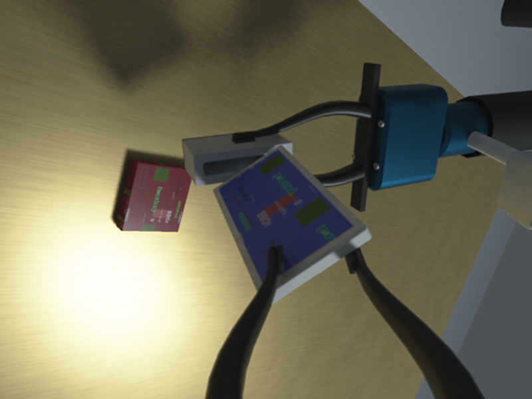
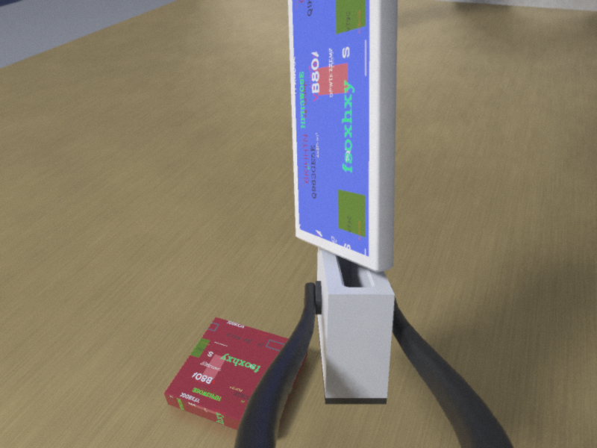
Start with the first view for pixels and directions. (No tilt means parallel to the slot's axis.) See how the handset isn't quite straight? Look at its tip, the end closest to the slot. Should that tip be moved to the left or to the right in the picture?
Left

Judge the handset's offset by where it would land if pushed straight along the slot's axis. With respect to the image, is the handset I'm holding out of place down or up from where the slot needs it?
down

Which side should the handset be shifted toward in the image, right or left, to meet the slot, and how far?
Left, 2 mm

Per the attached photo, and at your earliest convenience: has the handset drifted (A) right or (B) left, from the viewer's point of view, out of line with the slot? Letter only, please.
A

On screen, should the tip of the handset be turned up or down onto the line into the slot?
down

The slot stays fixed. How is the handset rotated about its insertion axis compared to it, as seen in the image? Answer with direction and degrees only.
counterclockwise 29 degrees

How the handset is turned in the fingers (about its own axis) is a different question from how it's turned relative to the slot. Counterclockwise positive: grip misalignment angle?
+28°

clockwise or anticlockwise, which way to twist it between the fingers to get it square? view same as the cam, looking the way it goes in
clockwise

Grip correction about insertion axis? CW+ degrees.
+28°
